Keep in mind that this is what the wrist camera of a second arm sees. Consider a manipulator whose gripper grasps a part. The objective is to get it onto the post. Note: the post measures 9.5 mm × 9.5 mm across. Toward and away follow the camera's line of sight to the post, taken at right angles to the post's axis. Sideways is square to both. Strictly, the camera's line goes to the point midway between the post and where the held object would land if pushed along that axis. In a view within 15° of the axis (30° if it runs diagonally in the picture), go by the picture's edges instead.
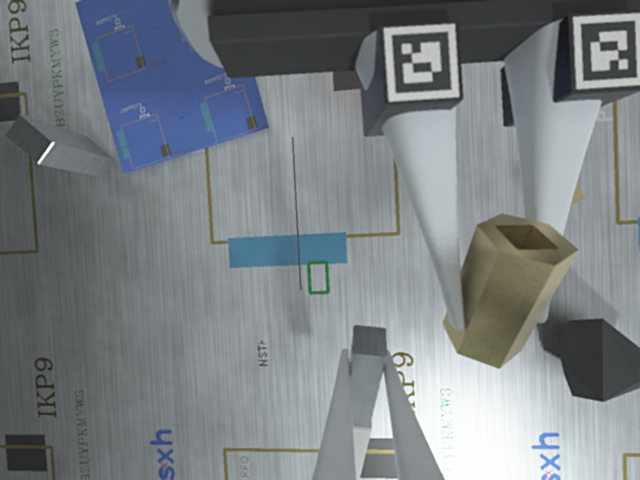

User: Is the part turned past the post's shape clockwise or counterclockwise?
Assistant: counterclockwise

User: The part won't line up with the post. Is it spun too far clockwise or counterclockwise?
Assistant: It's spun 11.6° too far counterclockwise.

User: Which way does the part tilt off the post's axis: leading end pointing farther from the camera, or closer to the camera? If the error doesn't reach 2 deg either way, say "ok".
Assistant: Closer

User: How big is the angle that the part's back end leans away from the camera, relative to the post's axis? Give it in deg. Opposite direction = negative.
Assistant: 6.1

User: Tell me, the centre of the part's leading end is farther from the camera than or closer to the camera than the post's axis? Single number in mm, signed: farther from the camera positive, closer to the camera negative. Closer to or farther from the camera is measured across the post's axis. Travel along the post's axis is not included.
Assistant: 15
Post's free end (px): [369, 340]
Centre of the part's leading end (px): [480, 337]
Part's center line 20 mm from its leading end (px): [504, 283]
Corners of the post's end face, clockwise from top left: [353, 324], [386, 327], [387, 357], [351, 353]
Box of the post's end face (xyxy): [351, 324, 387, 357]
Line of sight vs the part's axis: 46.8 deg
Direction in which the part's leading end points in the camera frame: [-0.04, 0.82, 0.57]
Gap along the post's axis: 1 mm
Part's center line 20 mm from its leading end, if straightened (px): [505, 289]
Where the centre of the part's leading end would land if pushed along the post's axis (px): [478, 339]
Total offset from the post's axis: 31 mm
